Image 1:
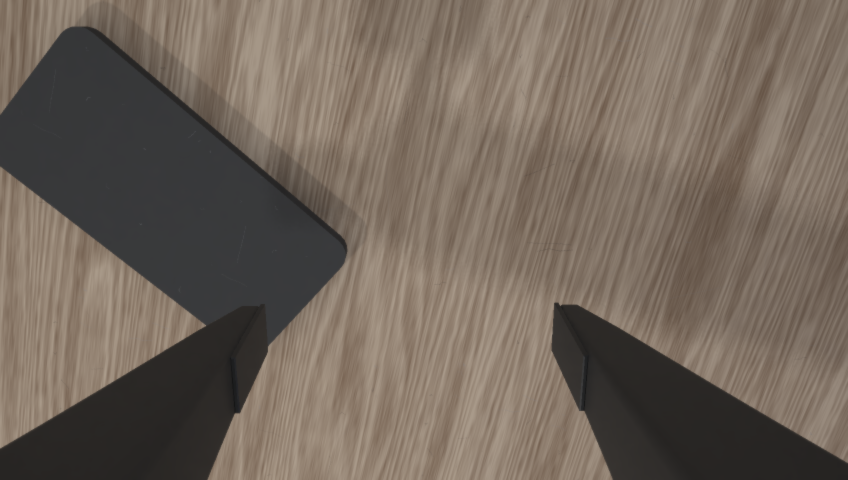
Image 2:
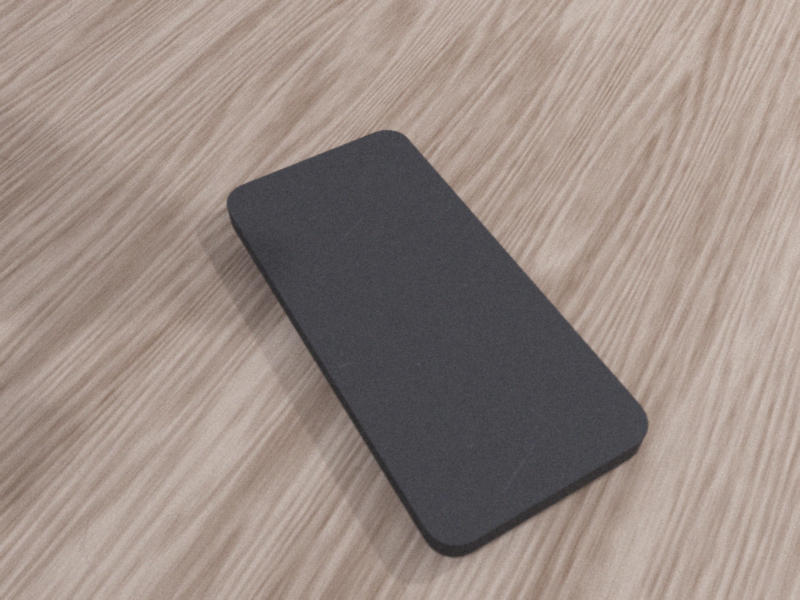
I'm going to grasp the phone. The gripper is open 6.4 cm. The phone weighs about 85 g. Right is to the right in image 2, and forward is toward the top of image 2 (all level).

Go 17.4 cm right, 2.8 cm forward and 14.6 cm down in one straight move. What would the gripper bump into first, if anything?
Nothing
